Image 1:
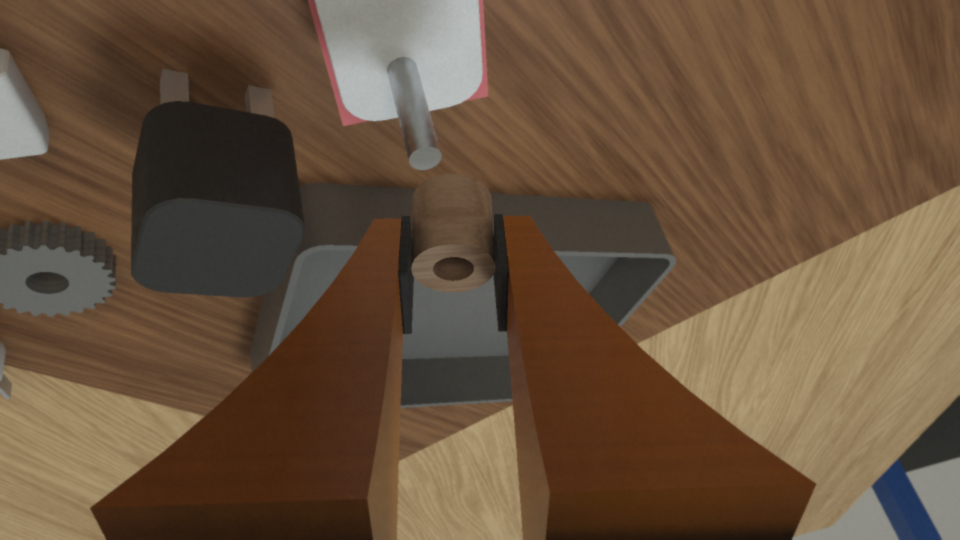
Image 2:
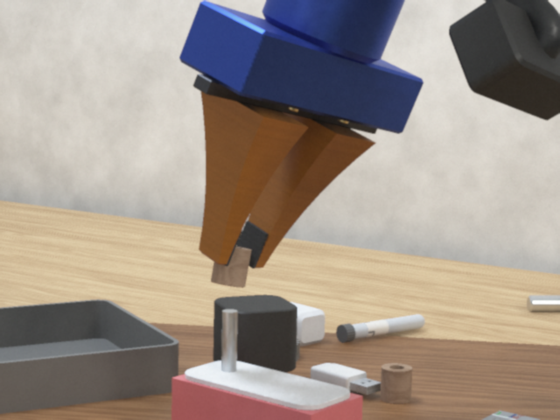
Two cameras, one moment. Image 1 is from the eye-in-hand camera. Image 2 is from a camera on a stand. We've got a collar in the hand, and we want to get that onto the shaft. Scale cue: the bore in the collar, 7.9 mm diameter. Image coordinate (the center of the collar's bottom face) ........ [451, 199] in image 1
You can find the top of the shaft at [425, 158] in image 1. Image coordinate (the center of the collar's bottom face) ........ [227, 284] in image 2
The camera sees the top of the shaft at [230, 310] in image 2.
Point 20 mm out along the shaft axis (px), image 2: [230, 268]
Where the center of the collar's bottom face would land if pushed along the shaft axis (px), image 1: [439, 152]
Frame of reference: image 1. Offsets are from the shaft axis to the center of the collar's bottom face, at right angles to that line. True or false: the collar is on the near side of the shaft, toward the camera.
True
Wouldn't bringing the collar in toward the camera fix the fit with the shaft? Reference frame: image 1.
No
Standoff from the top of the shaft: 13.0 mm
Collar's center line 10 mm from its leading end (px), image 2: [231, 262]
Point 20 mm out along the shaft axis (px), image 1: [444, 232]
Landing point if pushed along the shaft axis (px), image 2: [227, 312]
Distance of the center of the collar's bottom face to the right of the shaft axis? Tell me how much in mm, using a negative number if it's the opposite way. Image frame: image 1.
+3.2
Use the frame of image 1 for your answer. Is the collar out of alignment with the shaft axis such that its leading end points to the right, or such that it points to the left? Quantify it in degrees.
Right, 11°
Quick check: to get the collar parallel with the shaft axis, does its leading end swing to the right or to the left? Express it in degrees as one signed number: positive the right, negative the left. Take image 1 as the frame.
-11
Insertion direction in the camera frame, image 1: [-0.23, -0.81, 0.54]
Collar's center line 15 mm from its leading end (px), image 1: [453, 259]
